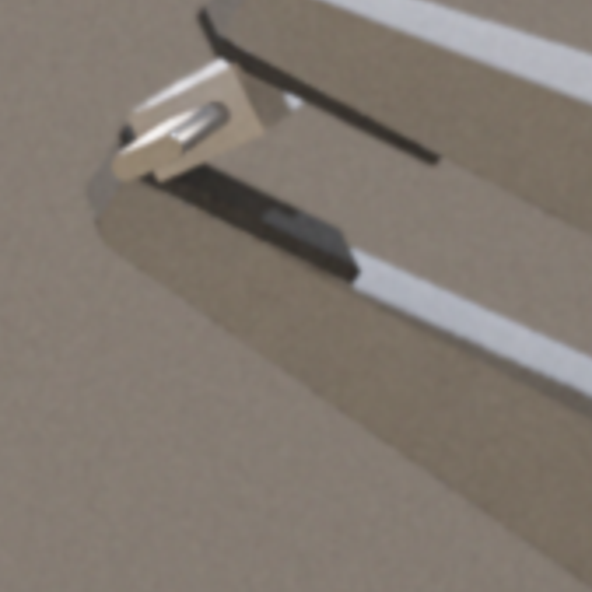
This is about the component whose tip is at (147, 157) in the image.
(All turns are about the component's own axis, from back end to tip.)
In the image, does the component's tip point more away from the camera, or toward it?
Toward
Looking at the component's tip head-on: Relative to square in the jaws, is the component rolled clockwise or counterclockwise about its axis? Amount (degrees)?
30° clockwise
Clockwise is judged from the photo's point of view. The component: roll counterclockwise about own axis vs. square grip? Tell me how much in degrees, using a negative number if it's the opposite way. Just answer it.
-30
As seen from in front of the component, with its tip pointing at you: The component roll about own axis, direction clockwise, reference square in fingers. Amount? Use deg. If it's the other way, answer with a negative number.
30
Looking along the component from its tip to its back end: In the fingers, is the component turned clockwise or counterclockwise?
Clockwise
